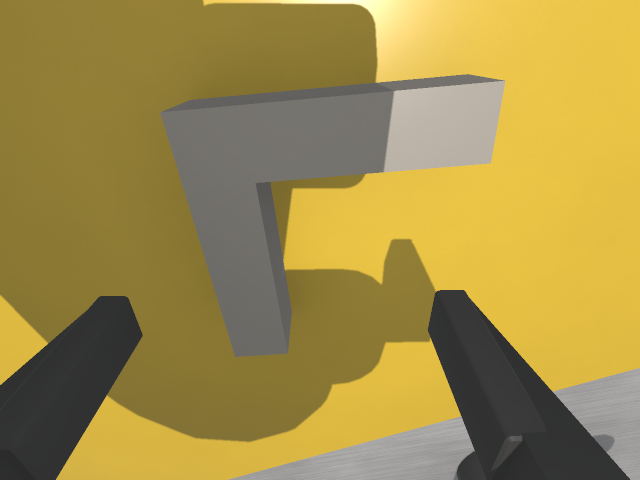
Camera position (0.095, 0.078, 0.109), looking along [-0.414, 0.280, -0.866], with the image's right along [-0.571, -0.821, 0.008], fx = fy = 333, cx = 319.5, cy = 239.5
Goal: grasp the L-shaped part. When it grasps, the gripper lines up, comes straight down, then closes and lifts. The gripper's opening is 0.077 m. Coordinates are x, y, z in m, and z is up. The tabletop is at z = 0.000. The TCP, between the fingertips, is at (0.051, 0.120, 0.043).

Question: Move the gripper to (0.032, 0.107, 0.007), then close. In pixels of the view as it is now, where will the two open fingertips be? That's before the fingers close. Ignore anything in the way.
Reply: (246, 264) and (455, 260)

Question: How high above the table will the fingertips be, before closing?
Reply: 0.007 m

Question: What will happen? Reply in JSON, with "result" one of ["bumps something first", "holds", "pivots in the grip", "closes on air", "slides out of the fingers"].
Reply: {"result": "bumps something first"}

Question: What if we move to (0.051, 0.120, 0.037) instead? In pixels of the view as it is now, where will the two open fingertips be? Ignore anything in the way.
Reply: (143, 303) and (422, 298)

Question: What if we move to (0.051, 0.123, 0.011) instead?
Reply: (172, 257) and (394, 253)
